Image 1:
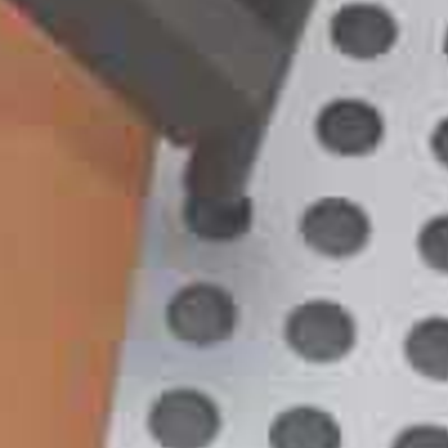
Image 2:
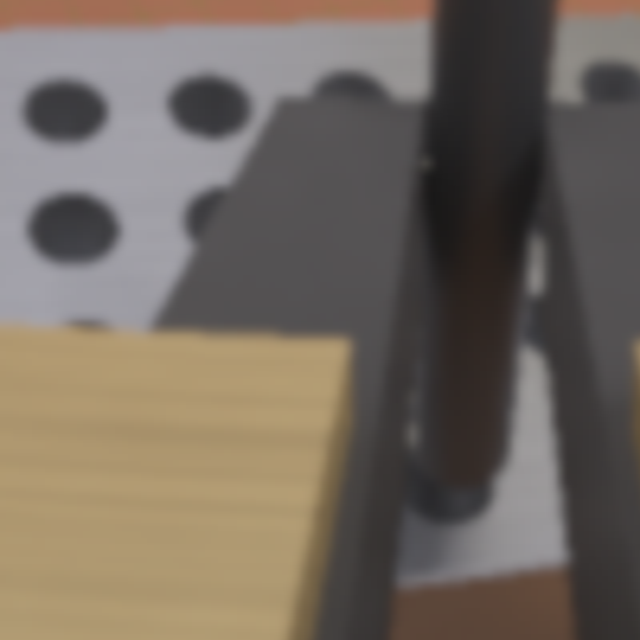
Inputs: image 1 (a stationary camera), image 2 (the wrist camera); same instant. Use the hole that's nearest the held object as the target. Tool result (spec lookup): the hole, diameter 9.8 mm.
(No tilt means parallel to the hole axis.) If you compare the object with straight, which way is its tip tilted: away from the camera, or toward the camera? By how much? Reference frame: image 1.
Toward the camera, 5 degrees

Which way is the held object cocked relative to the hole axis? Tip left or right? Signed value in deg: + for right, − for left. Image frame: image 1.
-9

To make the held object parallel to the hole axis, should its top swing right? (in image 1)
no

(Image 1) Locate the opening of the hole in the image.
[218, 211]

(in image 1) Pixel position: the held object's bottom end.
[213, 181]

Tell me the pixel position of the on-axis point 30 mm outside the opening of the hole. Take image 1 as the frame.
[226, 98]

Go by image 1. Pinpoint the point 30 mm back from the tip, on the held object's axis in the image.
[261, 50]

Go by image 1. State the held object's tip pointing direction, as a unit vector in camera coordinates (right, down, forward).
[-0.16, 0.54, 0.83]

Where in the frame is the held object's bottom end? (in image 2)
[461, 449]

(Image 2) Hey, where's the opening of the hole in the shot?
[446, 480]

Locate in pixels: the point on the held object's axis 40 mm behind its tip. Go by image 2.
[487, 111]

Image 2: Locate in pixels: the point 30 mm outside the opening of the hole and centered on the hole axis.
[514, 300]

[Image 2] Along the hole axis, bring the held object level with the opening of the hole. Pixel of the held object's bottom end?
[446, 489]

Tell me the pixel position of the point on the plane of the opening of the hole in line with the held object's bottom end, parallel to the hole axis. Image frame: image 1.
[211, 209]

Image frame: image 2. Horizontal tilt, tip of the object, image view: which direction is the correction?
Left

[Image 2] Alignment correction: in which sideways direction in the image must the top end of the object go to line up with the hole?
Right
